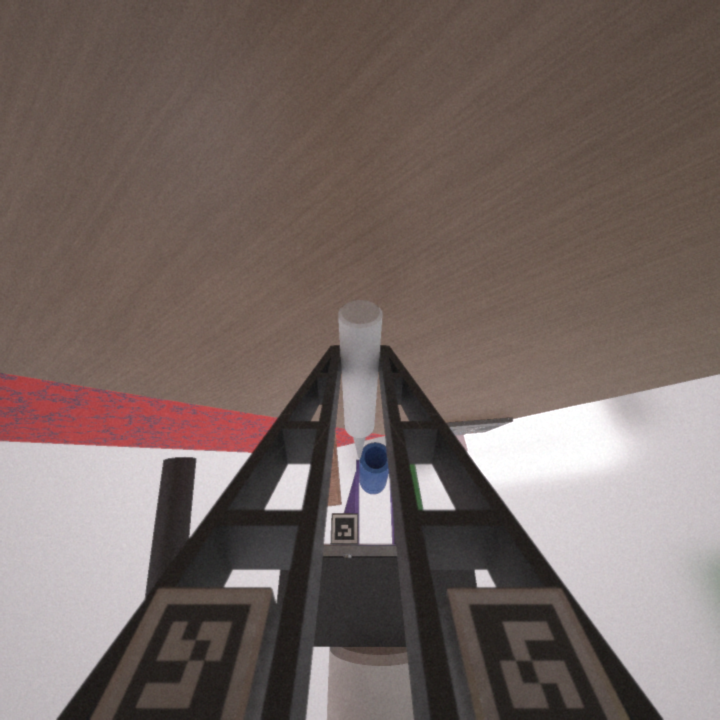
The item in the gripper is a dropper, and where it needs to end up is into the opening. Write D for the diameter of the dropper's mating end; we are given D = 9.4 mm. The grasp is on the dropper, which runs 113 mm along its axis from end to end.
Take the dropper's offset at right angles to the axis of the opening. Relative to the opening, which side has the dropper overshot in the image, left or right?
Left

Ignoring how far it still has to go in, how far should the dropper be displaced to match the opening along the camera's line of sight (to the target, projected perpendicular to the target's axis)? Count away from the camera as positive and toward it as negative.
+1.1 mm

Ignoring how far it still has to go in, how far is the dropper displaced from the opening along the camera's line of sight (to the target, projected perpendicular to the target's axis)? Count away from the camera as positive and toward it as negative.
-1.1 mm

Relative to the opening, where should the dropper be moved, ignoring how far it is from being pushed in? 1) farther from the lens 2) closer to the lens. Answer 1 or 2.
1

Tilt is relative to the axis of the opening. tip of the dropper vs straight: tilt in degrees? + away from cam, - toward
-6°

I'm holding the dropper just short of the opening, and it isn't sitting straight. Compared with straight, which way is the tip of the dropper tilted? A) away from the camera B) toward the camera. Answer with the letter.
B
